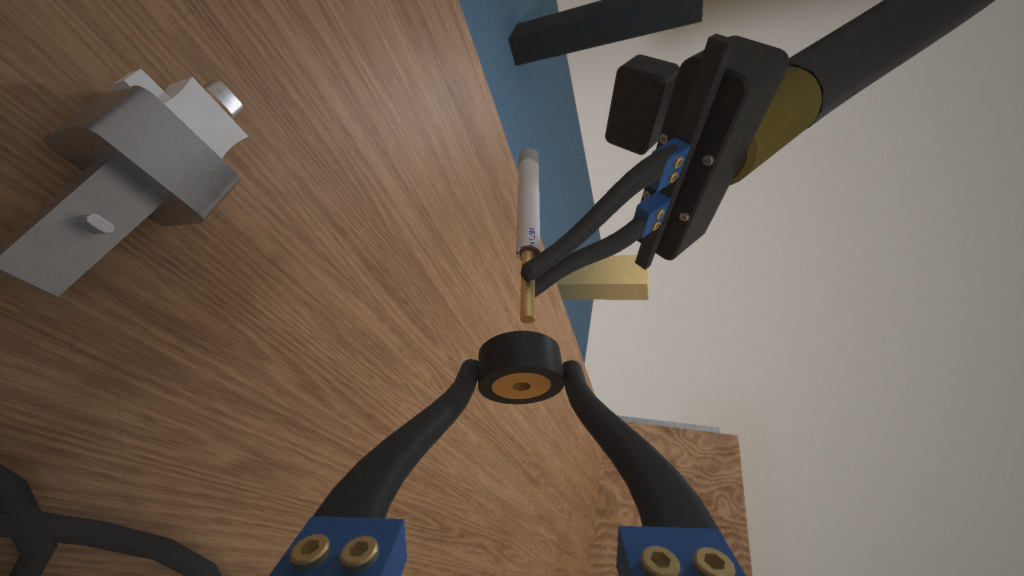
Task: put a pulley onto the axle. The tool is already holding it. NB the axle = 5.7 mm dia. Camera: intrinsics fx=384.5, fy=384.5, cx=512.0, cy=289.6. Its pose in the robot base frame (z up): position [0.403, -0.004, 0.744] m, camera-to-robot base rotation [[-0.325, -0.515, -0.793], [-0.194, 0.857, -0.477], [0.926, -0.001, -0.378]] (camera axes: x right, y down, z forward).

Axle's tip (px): (527, 319)
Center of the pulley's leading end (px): (519, 351)
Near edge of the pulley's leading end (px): (519, 329)
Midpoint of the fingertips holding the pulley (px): (521, 366)
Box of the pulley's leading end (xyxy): [478, 329, 559, 371]
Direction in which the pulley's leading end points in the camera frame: [-0.04, -0.77, 0.63]
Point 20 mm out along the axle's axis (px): (527, 367)
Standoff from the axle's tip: 12 mm
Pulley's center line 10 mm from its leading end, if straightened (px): (518, 377)
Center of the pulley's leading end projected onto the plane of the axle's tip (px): (519, 323)
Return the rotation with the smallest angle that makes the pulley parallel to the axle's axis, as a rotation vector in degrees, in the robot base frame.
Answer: [-5, 0, 1]
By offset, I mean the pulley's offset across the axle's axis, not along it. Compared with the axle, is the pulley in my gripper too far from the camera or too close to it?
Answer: It's too far from the camera.
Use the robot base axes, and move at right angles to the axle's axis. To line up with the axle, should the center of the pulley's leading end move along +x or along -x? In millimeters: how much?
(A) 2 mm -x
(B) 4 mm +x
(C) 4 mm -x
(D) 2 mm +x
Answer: D
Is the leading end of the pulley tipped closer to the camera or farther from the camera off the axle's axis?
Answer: Farther
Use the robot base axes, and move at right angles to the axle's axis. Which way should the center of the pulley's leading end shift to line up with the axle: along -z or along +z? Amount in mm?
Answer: +z, 4 mm
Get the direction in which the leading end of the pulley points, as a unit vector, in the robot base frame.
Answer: [-0.09, -0.96, -0.28]
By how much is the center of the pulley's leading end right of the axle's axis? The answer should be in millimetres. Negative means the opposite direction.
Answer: -3
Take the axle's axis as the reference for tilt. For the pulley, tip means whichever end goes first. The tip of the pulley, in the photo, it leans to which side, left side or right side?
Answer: left
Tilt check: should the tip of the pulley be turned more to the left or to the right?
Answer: right
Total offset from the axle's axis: 4 mm
